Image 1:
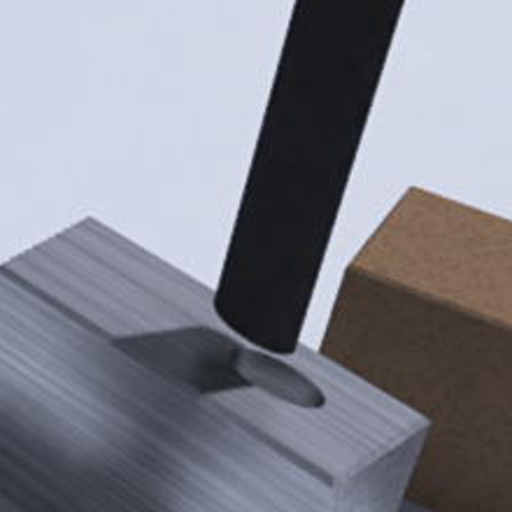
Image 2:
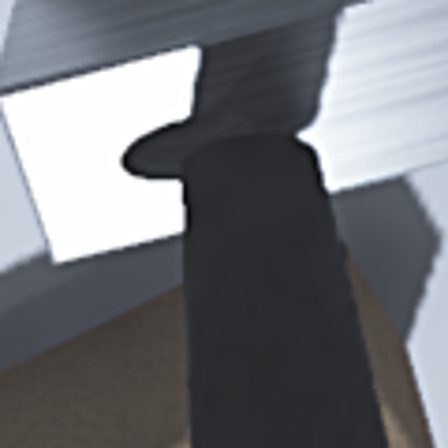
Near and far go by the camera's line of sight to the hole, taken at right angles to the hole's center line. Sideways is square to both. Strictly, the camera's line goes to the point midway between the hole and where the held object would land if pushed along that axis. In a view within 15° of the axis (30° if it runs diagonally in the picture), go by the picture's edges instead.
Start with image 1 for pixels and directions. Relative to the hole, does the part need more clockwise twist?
No.
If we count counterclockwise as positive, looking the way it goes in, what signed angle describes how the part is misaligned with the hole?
-8°
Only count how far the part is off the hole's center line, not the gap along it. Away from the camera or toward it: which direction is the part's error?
Away from the camera.
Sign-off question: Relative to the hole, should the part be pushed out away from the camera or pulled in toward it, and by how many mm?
In toward the camera, 4 mm
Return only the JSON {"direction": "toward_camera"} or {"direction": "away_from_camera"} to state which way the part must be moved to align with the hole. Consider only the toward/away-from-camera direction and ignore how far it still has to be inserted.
{"direction": "toward_camera"}
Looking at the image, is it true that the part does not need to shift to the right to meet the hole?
No
